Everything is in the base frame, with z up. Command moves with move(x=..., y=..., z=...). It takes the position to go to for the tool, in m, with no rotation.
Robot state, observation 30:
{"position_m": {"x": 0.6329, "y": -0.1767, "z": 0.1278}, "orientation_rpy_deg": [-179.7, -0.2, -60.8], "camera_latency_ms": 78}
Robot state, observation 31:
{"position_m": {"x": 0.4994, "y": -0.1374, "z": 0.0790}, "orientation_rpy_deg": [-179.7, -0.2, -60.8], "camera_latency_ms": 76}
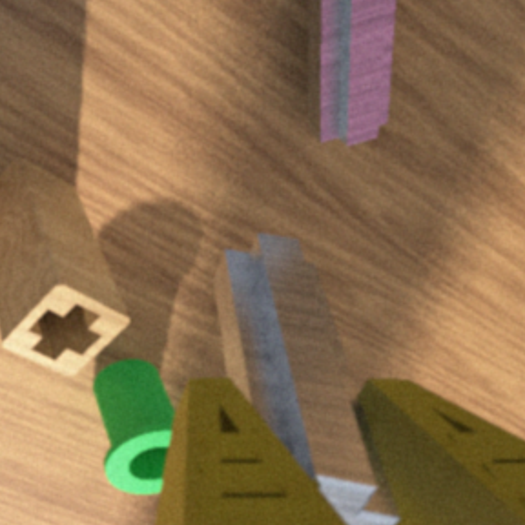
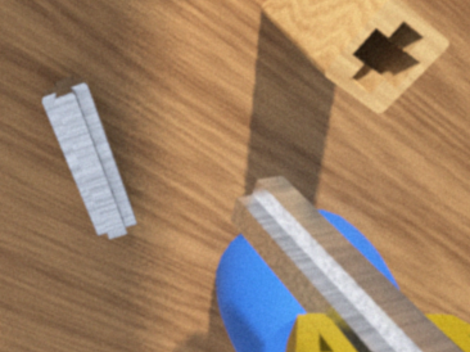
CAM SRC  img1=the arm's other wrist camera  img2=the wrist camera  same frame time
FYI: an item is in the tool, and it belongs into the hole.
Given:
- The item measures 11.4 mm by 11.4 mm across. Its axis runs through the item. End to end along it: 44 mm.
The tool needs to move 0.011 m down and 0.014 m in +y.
move(x=0.4994, y=-0.1234, z=0.0680)
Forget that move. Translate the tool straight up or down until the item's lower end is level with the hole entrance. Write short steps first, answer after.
Now at {"x": 0.4994, "y": -0.1374, "z": 0.0790}
Move by {"x": 0.0000, "y": 0.0000, "z": -0.0117}
x: 0.4994 + 0.0000 = 0.4994
y: -0.1374 + 0.0000 = -0.1374
z: 0.0790 - 0.0117 = 0.0673
Answer: move(x=0.4994, y=-0.1374, z=0.0673)
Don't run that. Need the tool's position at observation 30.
{"x": 0.6329, "y": -0.1767, "z": 0.1278}
